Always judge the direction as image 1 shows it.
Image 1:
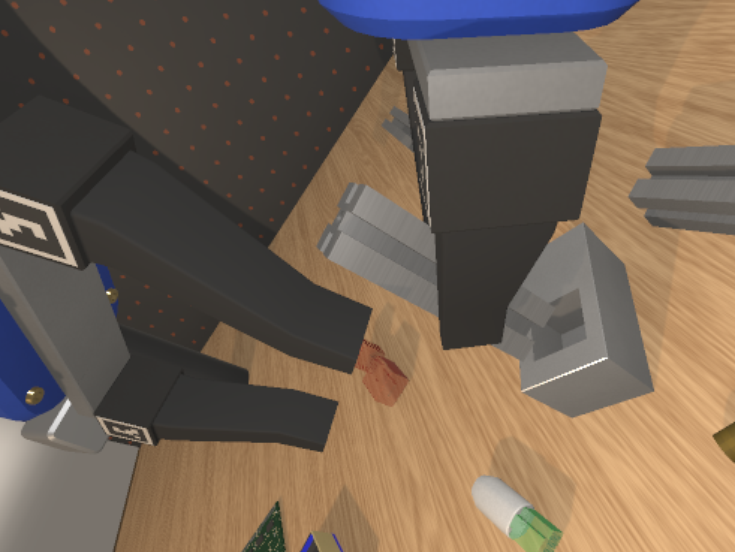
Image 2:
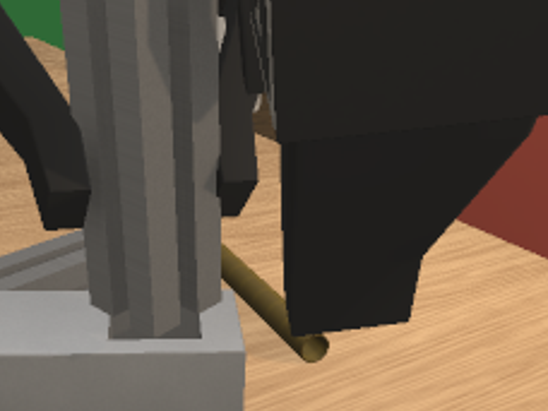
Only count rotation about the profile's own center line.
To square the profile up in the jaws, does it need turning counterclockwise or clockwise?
clockwise
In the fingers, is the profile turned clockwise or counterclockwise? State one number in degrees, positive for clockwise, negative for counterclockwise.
-29
